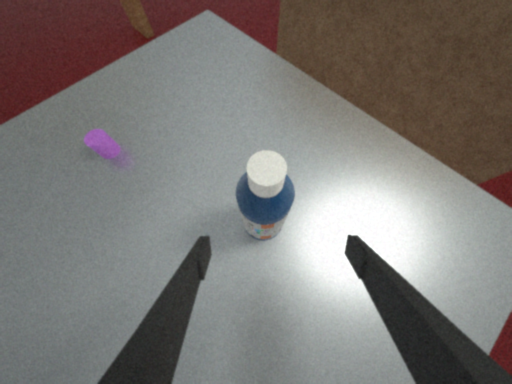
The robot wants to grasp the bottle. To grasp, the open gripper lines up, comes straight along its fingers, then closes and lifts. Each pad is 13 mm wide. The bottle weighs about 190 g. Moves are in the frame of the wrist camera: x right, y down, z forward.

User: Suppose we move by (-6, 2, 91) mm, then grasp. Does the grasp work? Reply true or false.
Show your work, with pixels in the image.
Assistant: Open fingertips: (224, 223) and (298, 222)
Their height above the table: 79 mm
Way in: clear.
The fingers overlap it by 12 mm from their tips.
They meet a corner or a slope.
That's too steep for friction to hold.
Answer: false
